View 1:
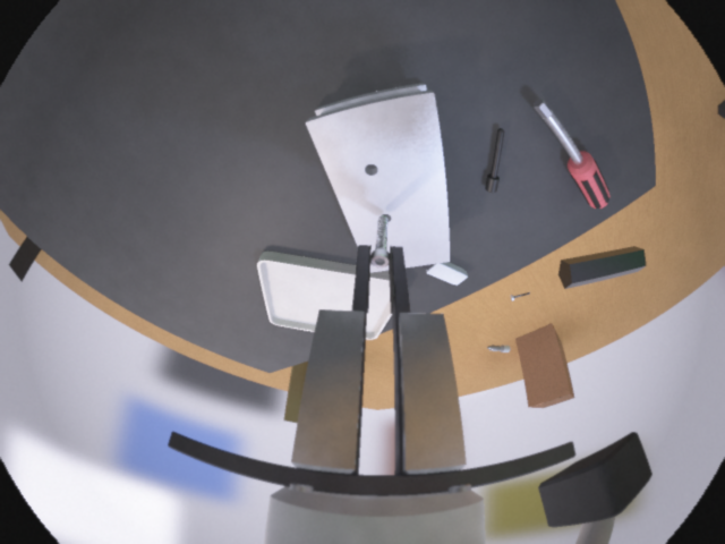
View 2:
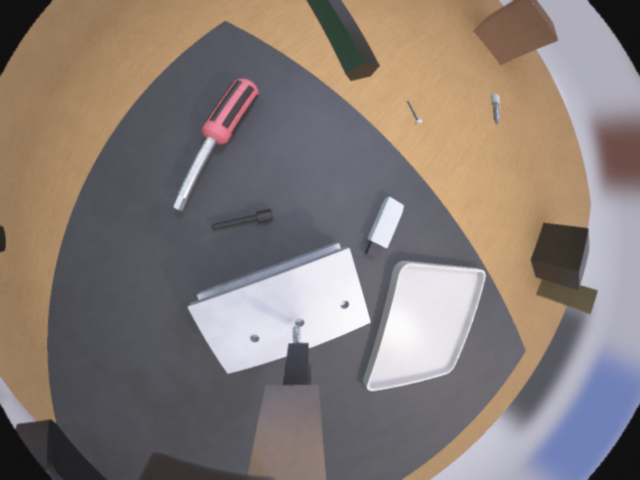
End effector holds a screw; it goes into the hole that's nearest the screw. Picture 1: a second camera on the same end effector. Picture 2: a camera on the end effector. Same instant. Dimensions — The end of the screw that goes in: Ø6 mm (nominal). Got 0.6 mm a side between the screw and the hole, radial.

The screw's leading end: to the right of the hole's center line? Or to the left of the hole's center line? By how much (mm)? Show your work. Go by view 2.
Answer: Tip at [296, 329], hole at [299, 322]
Gap along the axis ≈ 5.0 mm
Pushed straight in, it lands at [295, 325]
Its miss has a component of 4.6 px left
Scale that way ≈ 1.41 px/mm
Offset = 4.6 / 1.41 = 3.3 mm
Answer: Left, 3.3 mm
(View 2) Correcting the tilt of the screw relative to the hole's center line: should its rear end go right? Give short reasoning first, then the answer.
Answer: Tip at [296, 329]
10 mm back along its center line: [297, 337]
If it were straight, that would be at [298, 336]
The difference has a component of 1.8 px left
At about 1.53 px/mm, that's 1.8 / 1.53 = 1.2 mm
Its rear end leans asin(1.2 / 10) = 7° that way, so its tip points right
Answer: Yes
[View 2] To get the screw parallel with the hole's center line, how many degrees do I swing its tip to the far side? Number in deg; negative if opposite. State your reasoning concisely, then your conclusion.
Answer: Tip at [296, 329]
10 mm back along its center line: [297, 337]
If it were straight, that would be at [298, 336]
The difference has a component of 0.4 px to the far side
At about 1.27 px/mm, that's 0.4 / 1.27 = 0.3 mm
Its rear end leans asin(0.3 / 10) = 2° that way, so its tip points to the near side
Answer: 2
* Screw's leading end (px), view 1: [383, 219]
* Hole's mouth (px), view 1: [385, 218]
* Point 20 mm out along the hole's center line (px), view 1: [386, 241]
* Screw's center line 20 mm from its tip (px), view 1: [381, 240]
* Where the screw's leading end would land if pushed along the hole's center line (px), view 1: [382, 214]
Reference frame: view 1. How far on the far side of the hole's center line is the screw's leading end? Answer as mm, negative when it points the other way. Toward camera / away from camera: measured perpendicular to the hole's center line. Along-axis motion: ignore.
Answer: -3.1
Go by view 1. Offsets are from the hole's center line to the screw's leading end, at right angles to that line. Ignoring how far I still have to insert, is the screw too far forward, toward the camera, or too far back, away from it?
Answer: It's too far forward.
